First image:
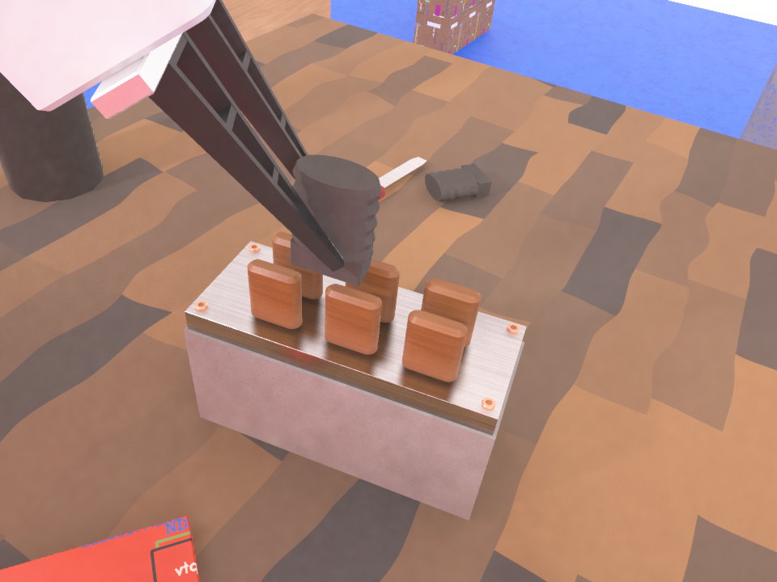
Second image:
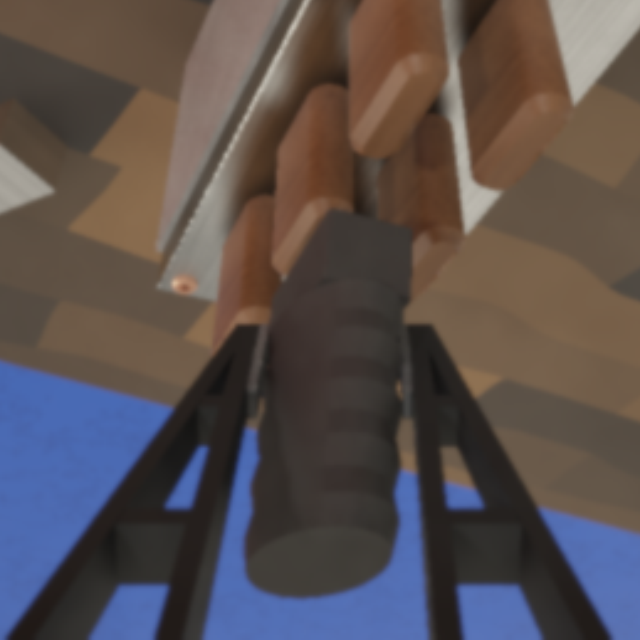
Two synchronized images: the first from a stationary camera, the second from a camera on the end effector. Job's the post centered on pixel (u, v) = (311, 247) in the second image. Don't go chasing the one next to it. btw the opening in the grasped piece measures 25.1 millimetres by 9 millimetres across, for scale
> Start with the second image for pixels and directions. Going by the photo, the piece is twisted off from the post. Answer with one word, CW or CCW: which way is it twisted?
CCW
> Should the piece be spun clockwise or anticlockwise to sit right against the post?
clockwise
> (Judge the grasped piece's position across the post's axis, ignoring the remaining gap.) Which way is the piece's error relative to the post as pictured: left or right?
Right
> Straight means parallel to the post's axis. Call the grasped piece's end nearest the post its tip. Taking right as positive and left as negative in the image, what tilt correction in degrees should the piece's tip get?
-4°
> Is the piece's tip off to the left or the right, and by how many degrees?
The right, 4°
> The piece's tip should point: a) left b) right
a
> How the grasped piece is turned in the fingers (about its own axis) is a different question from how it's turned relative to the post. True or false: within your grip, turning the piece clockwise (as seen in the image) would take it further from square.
True
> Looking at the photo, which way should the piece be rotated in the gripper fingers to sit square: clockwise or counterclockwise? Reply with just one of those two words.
counterclockwise
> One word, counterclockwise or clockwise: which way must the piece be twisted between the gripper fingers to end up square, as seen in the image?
counterclockwise
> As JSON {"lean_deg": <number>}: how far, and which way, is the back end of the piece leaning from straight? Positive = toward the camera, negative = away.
{"lean_deg": -2}
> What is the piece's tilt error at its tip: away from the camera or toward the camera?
The tip is off by 2° toward the camera.
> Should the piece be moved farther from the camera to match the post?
Yes
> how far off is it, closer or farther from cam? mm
closer, 10 mm
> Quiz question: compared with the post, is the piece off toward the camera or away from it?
Toward it
